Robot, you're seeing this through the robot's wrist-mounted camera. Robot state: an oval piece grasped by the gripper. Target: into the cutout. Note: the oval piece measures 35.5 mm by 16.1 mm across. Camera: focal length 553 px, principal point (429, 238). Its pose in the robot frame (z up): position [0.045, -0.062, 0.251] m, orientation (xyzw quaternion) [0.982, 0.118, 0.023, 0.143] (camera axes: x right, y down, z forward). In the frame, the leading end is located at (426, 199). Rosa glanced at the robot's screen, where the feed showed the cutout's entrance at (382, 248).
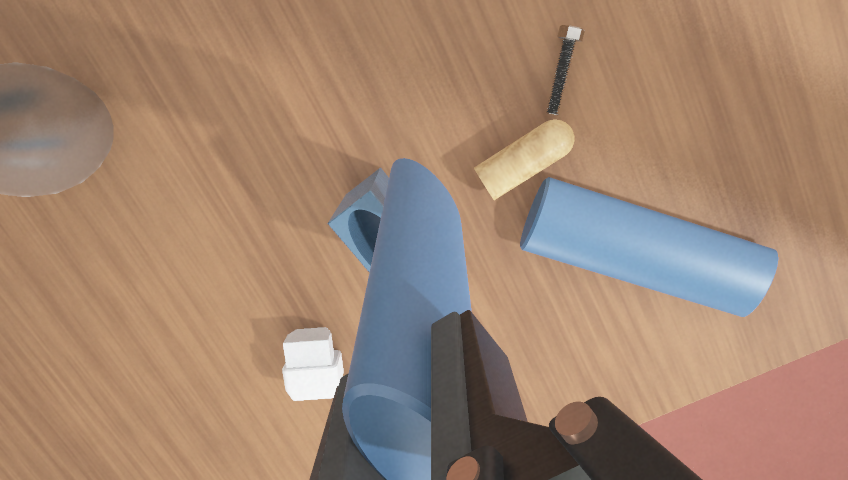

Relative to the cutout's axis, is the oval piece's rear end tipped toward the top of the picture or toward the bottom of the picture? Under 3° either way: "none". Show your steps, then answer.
Leading end at (426, 199)
50 mm back along its center line: (425, 268)
If it were straight, that would be at (428, 240)
The difference has a component of 28.3 px toward the bottom of the picture
At about 3.6 px/mm, that's 28.3 / 3.6 = 7.9 mm
Its rear end leans asin(7.9 / 50) = 9° that way, so its leading end points toward the top of the picture
Final answer: down
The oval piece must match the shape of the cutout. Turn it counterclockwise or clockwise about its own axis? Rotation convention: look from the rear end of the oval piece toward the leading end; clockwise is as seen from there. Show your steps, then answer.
Across its leading end, its midline runs from (411, 209) to (442, 188)
Matched to the cutout, that would run from (411, 210) to (442, 188)
So it's rolled about 2° clockwise
Final answer: counterclockwise
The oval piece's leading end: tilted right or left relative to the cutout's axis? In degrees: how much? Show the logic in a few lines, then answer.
Leading end at (426, 199)
50 mm back along its center line: (425, 268)
If it were straight, that would be at (428, 240)
The difference has a component of 3.1 px left
At about 3.79 px/mm, that's 3.1 / 3.79 = 0.8 mm
Its rear end leans asin(0.8 / 50) = 1° that way, so its leading end points right
Final answer: right, 1°
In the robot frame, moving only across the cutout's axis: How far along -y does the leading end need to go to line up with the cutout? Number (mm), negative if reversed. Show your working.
Move right ≈ -16.5 mm, along [0.97, 0.24, 0.00]
Move toward the bottom of the picture ≈ 21.1 mm, along [0.24, -0.97, 0.00]
y: -16.5 × 0.24 + 21.1 × -0.97 = -24.4 mm
Final answer: 24.4
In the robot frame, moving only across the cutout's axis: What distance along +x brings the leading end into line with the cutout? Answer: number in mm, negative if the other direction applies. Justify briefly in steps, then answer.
Move right ≈ -16.5 mm, along [0.97, 0.24, 0.00]
Move toward the bottom of the picture ≈ 21.1 mm, along [0.24, -0.97, 0.00]
x: -16.5 × 0.97 + 21.1 × 0.24 = -10.9 mm
Final answer: -10.9
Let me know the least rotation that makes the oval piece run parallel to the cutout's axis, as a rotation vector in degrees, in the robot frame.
[-9, -1, 0]
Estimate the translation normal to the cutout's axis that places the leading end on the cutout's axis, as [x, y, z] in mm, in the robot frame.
[-11.0, -24.5, 0.0]
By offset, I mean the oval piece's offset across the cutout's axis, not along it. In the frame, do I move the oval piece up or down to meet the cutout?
down
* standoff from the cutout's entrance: 10.4 mm
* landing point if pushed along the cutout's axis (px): (426, 193)
